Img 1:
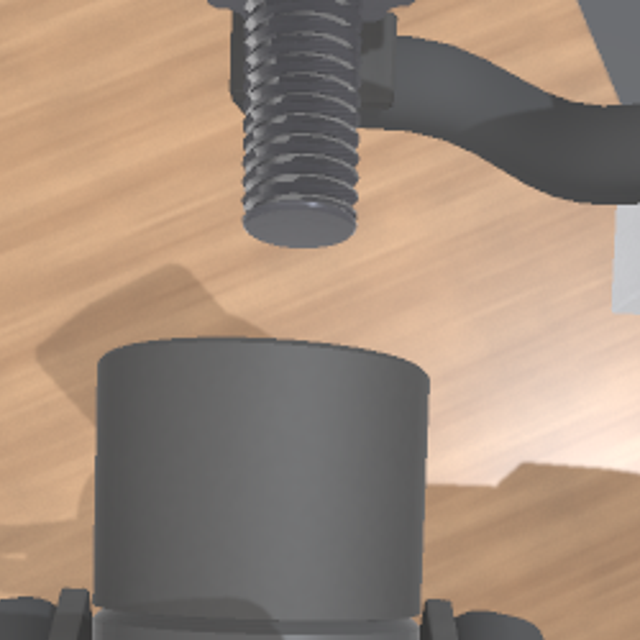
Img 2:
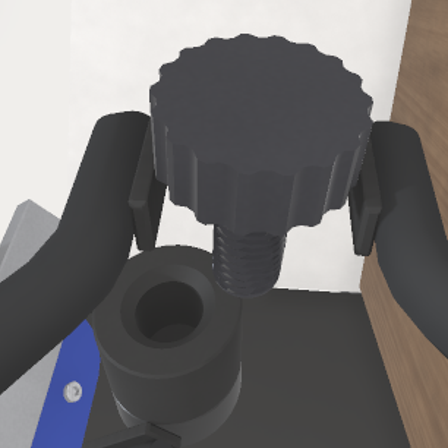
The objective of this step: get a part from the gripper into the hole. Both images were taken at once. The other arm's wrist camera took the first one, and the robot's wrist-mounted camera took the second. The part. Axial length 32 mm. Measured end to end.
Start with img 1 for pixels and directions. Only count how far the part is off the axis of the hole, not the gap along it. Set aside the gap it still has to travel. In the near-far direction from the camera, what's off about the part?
It's too far from the camera.

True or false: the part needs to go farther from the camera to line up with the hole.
False

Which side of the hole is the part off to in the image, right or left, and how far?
Right, 2.3 mm

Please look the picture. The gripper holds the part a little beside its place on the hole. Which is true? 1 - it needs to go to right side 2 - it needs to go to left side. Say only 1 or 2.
2

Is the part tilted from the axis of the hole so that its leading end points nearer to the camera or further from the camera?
nearer

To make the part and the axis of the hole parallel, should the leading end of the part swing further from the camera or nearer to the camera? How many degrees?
further, 3°
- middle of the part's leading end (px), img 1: (299, 230)
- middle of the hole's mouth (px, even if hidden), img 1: (265, 370)
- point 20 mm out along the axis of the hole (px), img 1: (274, 85)
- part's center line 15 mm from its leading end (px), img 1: (303, 49)
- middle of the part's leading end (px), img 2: (246, 269)
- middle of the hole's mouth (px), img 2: (168, 304)
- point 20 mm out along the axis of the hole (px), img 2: (157, 226)
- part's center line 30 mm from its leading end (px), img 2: (262, 109)
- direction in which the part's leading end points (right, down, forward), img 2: [-0.12, 0.75, 0.65]
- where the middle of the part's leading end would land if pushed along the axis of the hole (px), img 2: (245, 319)
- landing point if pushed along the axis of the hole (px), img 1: (294, 397)
